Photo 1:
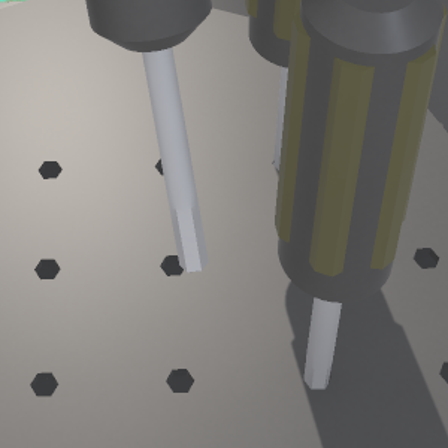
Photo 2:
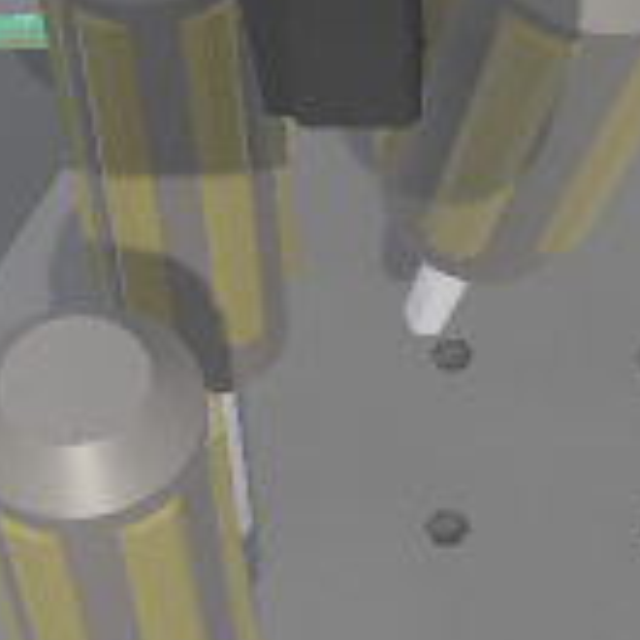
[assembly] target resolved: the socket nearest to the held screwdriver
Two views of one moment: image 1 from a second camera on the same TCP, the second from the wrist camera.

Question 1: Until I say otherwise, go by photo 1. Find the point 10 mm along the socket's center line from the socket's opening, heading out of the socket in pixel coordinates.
[180, 346]

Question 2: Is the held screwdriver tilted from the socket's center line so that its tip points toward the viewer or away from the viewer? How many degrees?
toward, 20 degrees

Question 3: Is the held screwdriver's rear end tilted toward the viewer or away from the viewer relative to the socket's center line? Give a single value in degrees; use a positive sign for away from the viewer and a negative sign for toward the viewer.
20

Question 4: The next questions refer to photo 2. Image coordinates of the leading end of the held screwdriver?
[426, 315]

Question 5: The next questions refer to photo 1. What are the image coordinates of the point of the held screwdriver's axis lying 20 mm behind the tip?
[171, 135]

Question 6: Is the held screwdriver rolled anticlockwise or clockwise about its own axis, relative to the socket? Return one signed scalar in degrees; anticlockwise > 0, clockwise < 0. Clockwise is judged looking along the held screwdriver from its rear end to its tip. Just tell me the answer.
-1

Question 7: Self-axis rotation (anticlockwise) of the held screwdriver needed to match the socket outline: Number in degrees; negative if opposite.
1

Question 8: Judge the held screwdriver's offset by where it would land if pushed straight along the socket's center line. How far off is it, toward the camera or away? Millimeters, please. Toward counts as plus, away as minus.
+1.1 mm

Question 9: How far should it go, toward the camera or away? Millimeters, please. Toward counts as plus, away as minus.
-1.1 mm

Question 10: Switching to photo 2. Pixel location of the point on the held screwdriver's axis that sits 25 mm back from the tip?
[463, 229]

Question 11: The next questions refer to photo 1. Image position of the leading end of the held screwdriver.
[194, 265]

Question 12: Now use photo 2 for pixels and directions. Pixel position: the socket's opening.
[447, 527]

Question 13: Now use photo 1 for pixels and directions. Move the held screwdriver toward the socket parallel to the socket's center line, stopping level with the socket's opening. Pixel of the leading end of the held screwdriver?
[192, 388]

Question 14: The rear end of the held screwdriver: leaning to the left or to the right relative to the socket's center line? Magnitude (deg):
left, 9 degrees

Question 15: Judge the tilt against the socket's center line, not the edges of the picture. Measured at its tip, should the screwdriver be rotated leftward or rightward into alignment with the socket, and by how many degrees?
Leftward, 9°

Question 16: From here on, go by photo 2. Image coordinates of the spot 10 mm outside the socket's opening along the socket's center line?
[447, 471]

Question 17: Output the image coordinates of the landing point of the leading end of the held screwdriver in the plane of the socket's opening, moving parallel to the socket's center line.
[429, 515]

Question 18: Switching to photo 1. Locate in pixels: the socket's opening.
[180, 380]

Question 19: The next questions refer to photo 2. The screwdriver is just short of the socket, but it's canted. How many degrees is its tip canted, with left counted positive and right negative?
+7°
